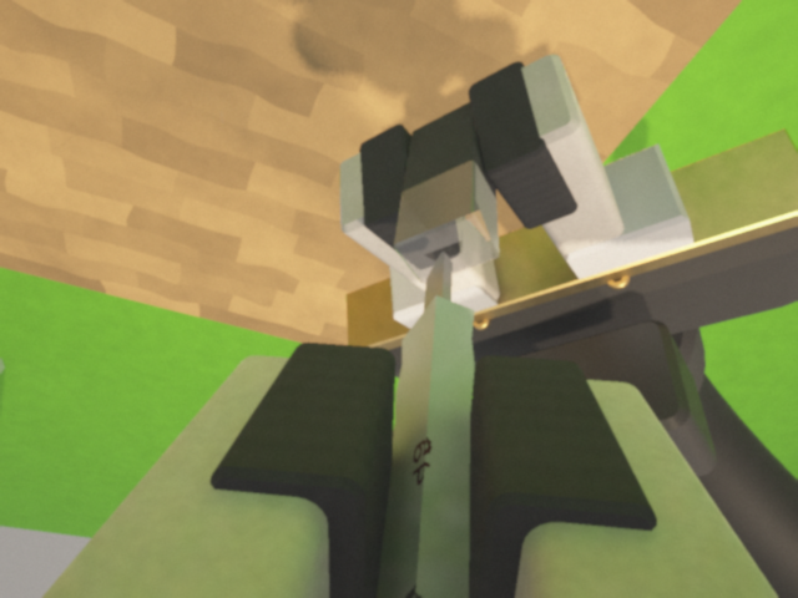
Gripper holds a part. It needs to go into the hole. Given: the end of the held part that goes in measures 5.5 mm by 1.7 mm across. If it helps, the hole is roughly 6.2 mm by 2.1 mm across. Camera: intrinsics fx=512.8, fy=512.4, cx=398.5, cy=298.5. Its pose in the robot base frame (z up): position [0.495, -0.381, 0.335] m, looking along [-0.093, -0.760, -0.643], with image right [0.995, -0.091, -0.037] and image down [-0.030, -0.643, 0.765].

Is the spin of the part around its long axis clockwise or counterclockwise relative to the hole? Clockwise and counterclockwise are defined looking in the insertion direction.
counterclockwise
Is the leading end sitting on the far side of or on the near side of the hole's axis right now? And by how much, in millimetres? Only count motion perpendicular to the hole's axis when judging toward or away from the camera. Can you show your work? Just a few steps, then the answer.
Leading end at [441, 257], hole at [446, 252]
Gap along the axis ≈ 2.4 mm
Pushed straight in, it lands at [442, 246]
Its miss has a component of 6.3 px to the near side
Scale that way ≈ 5.23 px/mm
Offset = 6.3 / 5.23 = 1.2 mm
Final answer: near side, 1.2 mm
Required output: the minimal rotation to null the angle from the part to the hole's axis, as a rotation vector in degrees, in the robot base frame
[0, 0, 0]
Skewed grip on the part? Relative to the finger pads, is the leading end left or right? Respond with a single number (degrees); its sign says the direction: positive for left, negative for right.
0
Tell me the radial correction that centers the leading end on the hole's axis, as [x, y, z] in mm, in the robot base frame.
[0.5, -1.2, 0.1]
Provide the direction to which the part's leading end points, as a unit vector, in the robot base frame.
[0.06, -0.06, -1.00]
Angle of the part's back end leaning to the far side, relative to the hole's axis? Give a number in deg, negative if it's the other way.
0
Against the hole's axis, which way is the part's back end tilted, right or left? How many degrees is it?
0 deg
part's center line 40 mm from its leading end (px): [421, 564]
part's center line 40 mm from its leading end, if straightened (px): [421, 564]
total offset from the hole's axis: 1.4 mm
